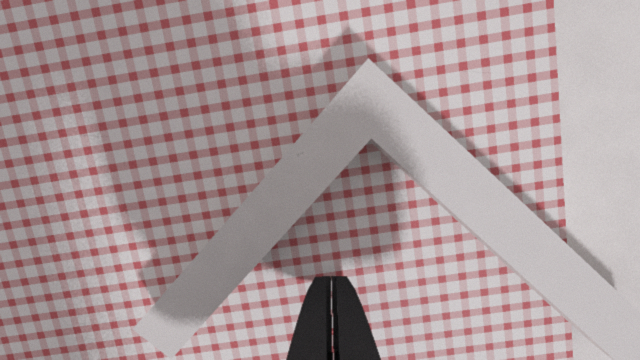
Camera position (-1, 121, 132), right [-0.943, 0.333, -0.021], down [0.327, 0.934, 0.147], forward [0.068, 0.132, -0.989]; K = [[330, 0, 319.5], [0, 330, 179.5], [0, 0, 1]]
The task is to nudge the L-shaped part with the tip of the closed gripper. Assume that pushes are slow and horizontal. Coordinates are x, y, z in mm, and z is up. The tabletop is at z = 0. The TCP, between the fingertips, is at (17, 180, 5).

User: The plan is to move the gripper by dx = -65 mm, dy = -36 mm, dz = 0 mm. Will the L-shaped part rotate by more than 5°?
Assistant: No.
